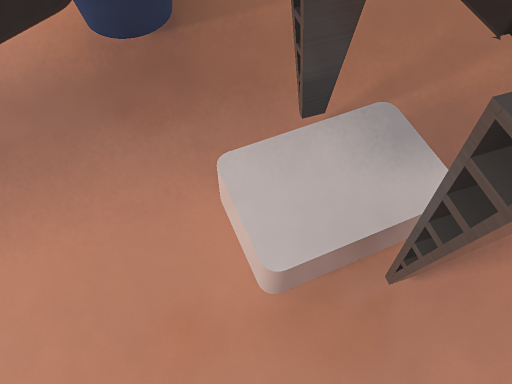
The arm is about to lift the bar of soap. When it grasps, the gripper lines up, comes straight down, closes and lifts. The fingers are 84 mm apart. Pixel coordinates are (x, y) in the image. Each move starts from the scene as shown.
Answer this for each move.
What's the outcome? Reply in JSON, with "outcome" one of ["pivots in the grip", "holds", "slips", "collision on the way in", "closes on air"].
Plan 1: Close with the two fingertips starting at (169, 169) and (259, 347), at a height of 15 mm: {"outcome": "closes on air"}
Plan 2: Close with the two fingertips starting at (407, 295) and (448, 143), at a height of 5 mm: {"outcome": "slips"}
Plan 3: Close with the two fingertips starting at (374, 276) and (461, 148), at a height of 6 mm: {"outcome": "slips"}
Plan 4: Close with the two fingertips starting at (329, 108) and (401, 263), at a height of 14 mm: {"outcome": "holds"}
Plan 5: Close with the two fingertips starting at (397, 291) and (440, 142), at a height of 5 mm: {"outcome": "slips"}
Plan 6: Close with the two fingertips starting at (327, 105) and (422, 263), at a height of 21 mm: {"outcome": "holds"}
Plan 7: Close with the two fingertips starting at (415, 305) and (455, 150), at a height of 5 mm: {"outcome": "slips"}
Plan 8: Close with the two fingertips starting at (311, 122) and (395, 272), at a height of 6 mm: {"outcome": "holds"}
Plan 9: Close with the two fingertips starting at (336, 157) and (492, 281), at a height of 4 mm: {"outcome": "collision on the way in"}
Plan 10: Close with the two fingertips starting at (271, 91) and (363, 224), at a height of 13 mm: {"outcome": "collision on the way in"}
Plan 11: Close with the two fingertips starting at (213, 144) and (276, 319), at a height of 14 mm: {"outcome": "holds"}
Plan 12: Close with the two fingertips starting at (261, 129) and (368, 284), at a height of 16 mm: {"outcome": "holds"}
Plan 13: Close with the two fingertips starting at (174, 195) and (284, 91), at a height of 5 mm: {"outcome": "closes on air"}
